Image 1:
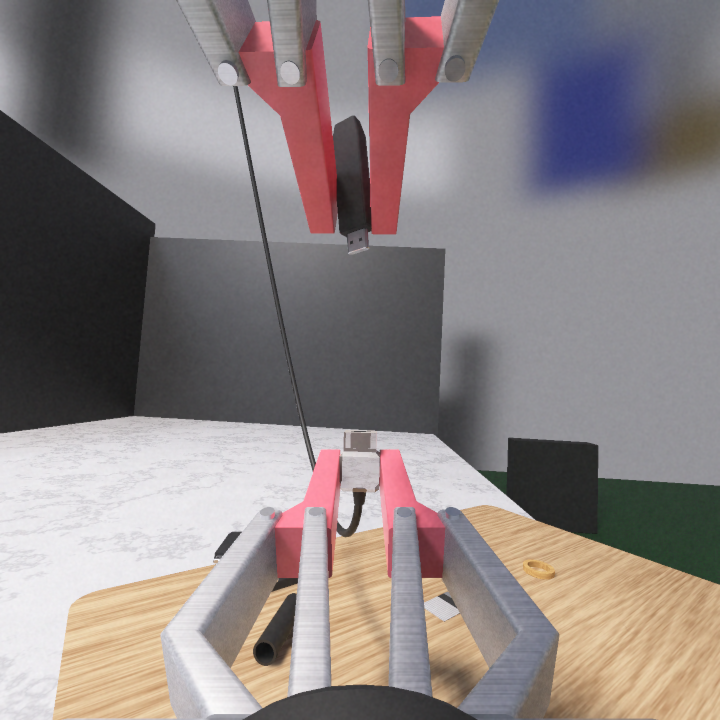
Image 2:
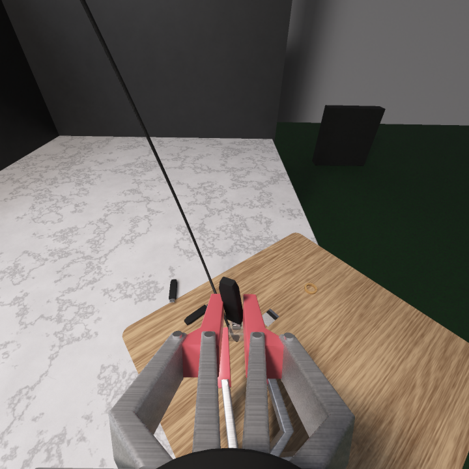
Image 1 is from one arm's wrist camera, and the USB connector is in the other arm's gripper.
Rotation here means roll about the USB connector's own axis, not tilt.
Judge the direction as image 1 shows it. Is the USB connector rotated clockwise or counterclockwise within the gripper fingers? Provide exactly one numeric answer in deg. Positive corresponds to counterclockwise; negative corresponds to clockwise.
27
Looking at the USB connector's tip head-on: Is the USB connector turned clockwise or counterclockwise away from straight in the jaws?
counterclockwise
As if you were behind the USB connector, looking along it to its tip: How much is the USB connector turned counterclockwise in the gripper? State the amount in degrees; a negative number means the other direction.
-27
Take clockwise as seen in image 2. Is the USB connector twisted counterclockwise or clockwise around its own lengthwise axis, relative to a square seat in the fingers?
clockwise
